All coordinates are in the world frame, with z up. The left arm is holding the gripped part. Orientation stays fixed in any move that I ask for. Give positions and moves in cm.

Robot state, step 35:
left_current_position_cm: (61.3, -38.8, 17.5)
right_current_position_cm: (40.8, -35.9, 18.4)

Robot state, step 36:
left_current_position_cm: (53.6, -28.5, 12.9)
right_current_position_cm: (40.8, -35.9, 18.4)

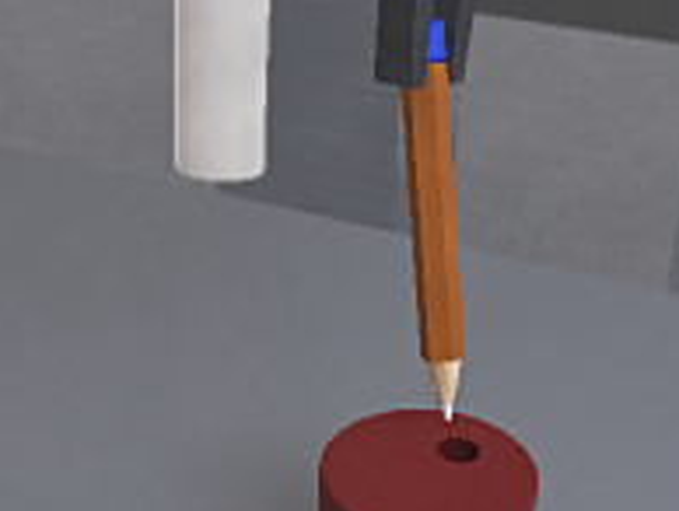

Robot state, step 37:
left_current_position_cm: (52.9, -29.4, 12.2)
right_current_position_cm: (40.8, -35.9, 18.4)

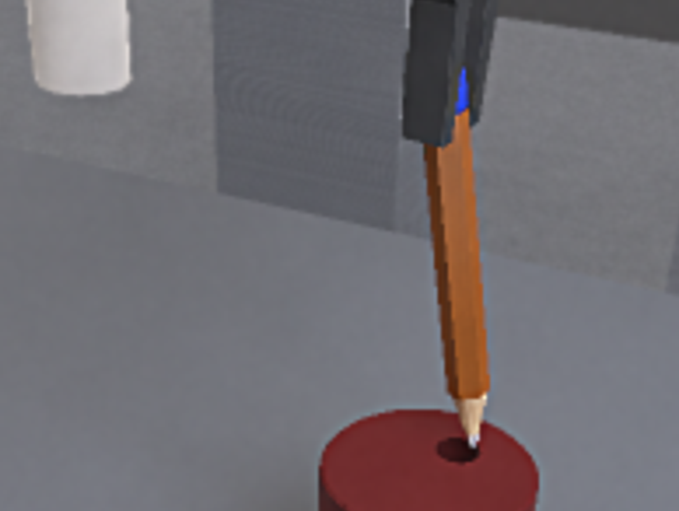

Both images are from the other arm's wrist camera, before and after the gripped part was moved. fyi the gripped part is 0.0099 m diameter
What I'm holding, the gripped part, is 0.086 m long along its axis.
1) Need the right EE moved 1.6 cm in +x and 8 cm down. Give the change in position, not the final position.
(1.6, 0.0, -8.0)
